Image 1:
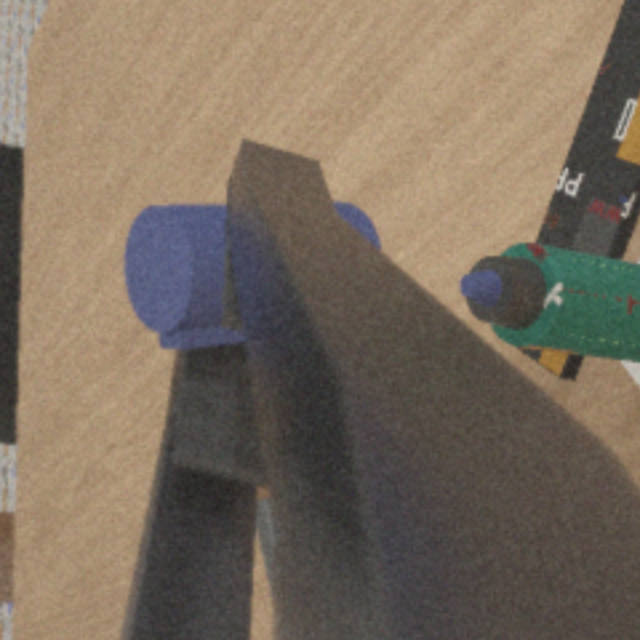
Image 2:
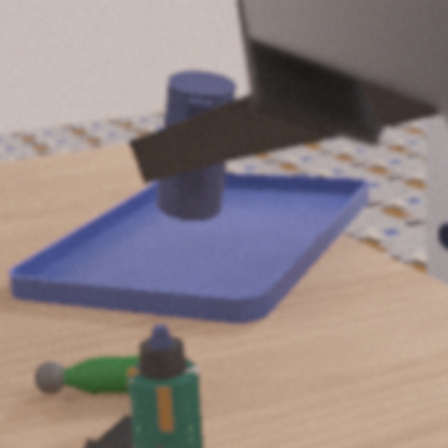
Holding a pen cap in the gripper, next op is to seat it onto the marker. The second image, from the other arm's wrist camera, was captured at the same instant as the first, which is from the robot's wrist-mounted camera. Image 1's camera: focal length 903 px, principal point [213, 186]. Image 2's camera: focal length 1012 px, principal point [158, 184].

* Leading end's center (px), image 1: [343, 256]
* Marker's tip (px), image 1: [467, 285]
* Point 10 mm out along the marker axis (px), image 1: [423, 278]
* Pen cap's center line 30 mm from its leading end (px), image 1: [183, 266]
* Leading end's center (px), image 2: [188, 206]
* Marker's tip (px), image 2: [160, 327]
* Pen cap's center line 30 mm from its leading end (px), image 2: [200, 99]
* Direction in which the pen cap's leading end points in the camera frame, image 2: [-0.08, 0.89, 0.45]
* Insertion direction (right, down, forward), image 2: [0.07, 0.97, 0.25]
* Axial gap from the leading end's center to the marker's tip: 33.4 mm
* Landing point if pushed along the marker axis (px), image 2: [196, 326]
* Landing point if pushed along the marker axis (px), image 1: [506, 283]
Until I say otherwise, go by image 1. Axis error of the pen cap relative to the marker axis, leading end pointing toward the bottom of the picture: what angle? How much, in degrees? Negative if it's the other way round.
-10
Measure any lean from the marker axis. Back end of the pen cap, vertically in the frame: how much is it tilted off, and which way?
10°, down
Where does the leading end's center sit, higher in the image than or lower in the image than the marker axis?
Higher
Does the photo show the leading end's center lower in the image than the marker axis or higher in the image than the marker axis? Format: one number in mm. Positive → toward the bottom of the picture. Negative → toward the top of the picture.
-1.4
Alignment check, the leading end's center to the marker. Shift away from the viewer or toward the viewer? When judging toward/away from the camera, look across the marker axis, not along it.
Away
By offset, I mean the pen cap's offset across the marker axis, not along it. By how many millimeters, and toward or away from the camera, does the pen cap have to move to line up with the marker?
9.7 mm away from the camera.
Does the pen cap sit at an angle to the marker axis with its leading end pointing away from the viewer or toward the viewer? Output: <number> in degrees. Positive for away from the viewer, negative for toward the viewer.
11
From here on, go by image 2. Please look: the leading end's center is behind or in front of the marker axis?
In front
